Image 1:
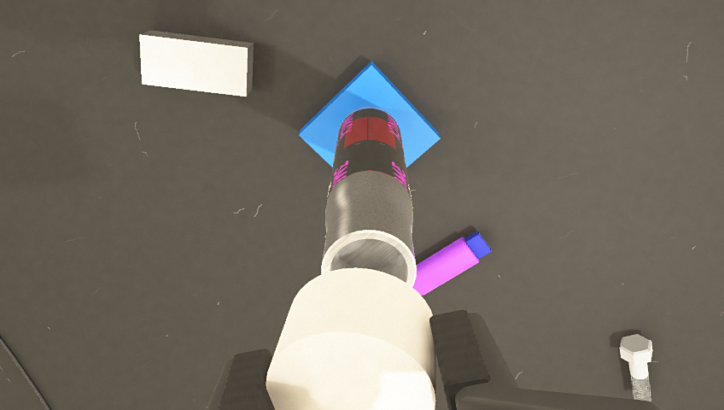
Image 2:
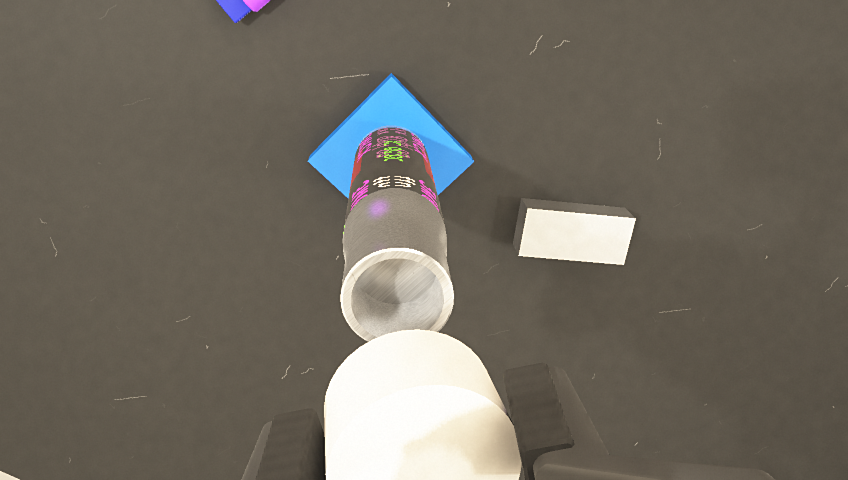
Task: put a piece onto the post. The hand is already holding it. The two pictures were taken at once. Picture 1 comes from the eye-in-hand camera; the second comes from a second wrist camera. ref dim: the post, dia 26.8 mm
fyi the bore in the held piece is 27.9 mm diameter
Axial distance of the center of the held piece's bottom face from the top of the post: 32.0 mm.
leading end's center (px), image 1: (361, 327)
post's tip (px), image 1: (368, 273)
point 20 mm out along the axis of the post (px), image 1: (368, 316)
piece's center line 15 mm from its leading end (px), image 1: (352, 378)
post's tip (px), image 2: (397, 300)
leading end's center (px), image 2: (409, 405)
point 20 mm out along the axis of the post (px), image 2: (399, 346)
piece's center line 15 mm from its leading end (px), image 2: (421, 454)
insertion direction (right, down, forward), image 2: [-0.06, -0.38, 0.92]
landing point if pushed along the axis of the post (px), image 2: (404, 322)
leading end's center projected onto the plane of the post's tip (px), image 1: (363, 254)
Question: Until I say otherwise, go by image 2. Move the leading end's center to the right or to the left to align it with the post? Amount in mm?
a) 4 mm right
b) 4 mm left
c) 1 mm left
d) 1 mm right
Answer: c
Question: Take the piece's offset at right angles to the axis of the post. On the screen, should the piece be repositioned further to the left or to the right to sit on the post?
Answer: It should be repositioned further to the left.
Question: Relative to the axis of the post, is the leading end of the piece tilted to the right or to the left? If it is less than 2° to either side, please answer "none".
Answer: left
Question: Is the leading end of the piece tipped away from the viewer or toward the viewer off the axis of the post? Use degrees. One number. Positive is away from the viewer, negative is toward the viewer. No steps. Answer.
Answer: 4
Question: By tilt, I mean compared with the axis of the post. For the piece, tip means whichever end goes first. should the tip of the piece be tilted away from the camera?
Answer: no
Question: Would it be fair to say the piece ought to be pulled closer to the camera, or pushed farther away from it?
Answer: pulled
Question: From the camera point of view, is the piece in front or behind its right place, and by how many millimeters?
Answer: Behind, 6 mm
